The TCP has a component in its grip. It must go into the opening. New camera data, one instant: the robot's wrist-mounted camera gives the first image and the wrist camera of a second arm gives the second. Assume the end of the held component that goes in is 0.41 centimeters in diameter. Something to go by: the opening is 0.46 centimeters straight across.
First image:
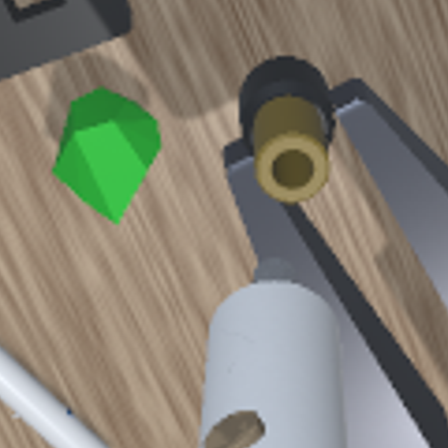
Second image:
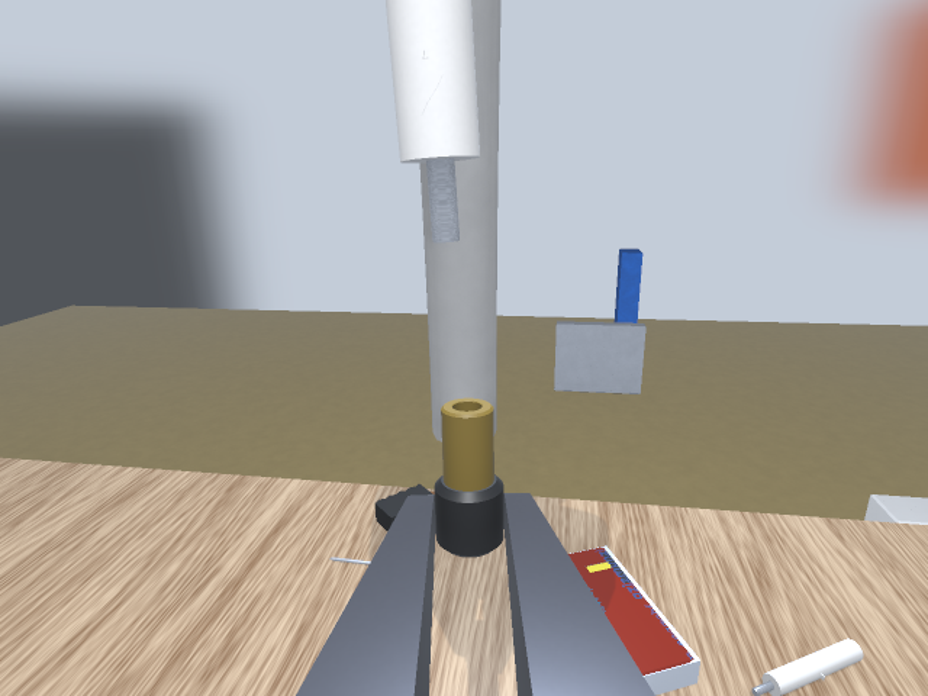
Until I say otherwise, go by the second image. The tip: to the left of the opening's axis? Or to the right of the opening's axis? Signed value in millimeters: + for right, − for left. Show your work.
Tip at [446, 241], opening at [467, 406]
Gap along the axis ≈ 25.4 mm
Pushed straight in, it lands at [450, 404]
Its miss has a component of 16.2 px left
Scale that way ≈ 6.34 px/mm
Offset = 16.2 / 6.34 = 2.6 mm
=> -2.6

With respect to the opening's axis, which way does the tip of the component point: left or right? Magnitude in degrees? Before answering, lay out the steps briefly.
Tip at [446, 241]
30 mm back along its center line: [429, 15]
If it were straight, that would be at [439, 15]
The difference has a component of 10.4 px left
At about 7.43 px/mm, that's 10.4 / 7.43 = 1.4 mm
Its tail end leans asin(1.4 / 30) = 3° that way, so its tip points right
=> 3° right
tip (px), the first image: [274, 275]
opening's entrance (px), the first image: [292, 169]
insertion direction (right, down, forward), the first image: [-0.02, -0.41, 0.91]
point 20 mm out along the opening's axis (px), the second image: [464, 278]
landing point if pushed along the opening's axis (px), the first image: [267, 172]
